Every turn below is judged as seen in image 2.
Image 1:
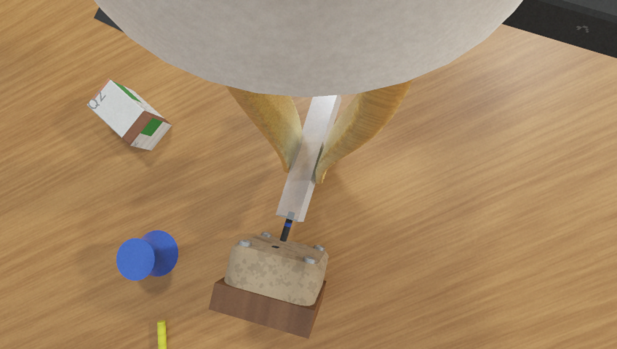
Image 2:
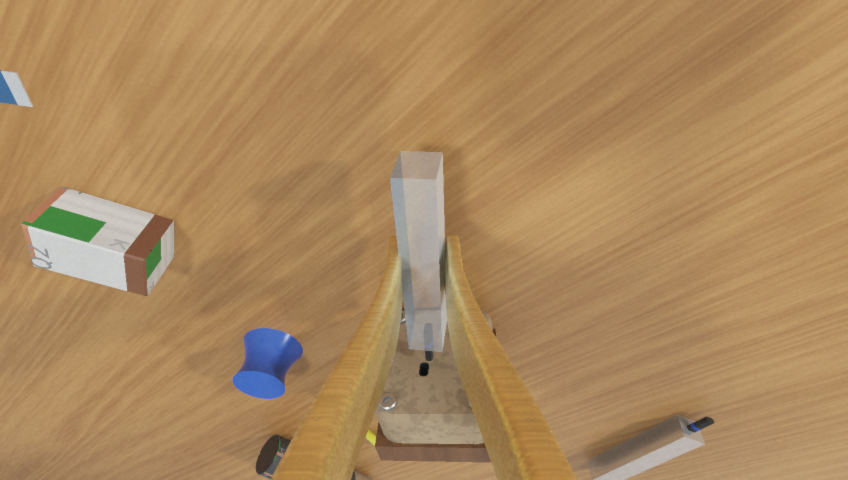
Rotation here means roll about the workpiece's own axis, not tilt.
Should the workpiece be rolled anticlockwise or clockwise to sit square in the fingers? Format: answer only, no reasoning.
Anticlockwise
